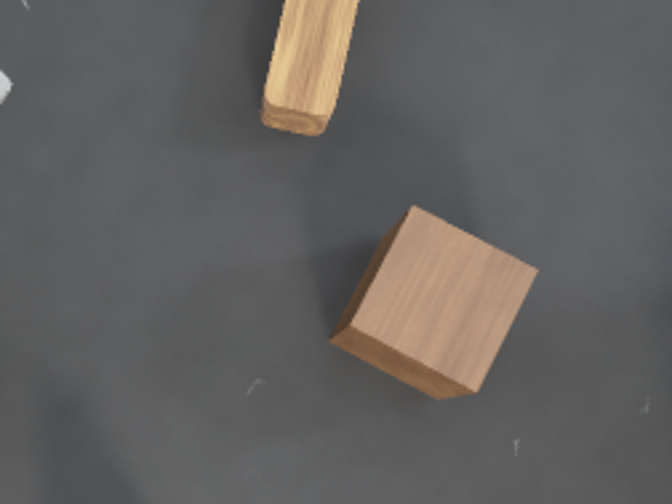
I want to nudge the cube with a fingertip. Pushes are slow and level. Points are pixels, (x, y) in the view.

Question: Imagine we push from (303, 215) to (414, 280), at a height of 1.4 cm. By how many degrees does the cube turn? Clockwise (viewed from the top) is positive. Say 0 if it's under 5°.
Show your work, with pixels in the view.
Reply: In the view, it goes mostly right.
The center of mass is at (425, 307). Projected to the push's height, it's at (420, 311).
The push's line passes above the center of mass.
Pushing right, above the center of mass, turns it clockwise.
Answer: 12
